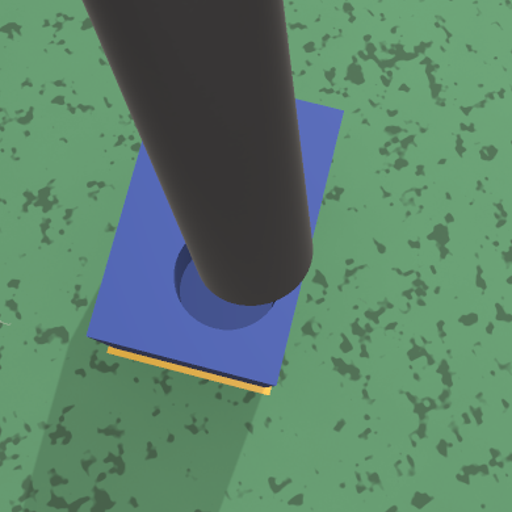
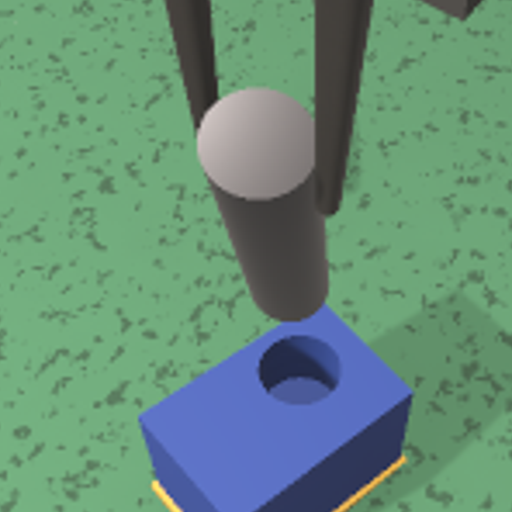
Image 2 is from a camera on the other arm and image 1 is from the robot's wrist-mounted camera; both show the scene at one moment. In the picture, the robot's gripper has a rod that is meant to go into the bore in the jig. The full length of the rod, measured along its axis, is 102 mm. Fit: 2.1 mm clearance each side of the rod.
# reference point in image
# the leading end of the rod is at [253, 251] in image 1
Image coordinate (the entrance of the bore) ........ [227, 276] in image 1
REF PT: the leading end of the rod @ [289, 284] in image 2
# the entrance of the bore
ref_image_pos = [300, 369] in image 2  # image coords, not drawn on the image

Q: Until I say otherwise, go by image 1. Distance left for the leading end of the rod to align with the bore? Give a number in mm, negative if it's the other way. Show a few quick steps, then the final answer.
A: Tip at [253, 251], bore at [227, 276]
Gap along the axis ≈ 44.5 mm
Pushed straight in, it lands at [246, 282]
Its miss has a component of 19.1 px right
Scale that way ≈ 3.7 px/mm
Offset = 19.1 / 3.7 = 5.2 mm
Final answer: 5.2

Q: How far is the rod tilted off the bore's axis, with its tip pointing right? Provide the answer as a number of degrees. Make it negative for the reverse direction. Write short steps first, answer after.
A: Tip at [253, 251]
50 mm back along its center line: [212, 98]
If it were straight, that would be at [267, 189]
The difference has a component of 54.3 px left
At about 6.62 px/mm, that's 54.3 / 6.62 = 8.2 mm
Its rear end leans asin(8.2 / 50) = 9° that way, so its tip points right
Final answer: 9

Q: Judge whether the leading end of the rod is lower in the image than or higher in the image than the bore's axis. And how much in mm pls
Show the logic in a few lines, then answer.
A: Tip at [253, 251], bore at [227, 276]
Gap along the axis ≈ 44.5 mm
Pushed straight in, it lands at [246, 282]
Its miss has a component of 6.3 px down in the image
Scale that way ≈ 3.65 px/mm
Offset = 6.3 / 3.65 = 1.7 mm
Final answer: Lower, 1.7 mm

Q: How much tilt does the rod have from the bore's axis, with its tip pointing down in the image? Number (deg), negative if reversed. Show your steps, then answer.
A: Tip at [253, 251]
50 mm back along its center line: [212, 98]
If it were straight, that would be at [267, 189]
The difference has a component of 97.1 px up in the image
At about 6.37 px/mm, that's 97.1 / 6.37 = 15.2 mm
Its rear end leans asin(15.2 / 50) = 18° that way, so its tip points down in the image
Final answer: 18
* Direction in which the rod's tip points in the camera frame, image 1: [0.16, 0.45, 0.88]
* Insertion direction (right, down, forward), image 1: [0.00, 0.15, 0.99]
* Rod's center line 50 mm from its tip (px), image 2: [277, 229]
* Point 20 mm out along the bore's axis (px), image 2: [299, 338]
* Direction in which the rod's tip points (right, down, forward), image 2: [-0.10, 0.22, 0.97]
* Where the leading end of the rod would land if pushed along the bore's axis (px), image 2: [291, 358]

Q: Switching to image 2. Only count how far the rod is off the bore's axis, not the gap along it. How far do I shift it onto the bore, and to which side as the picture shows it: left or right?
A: 3.1 mm to the right
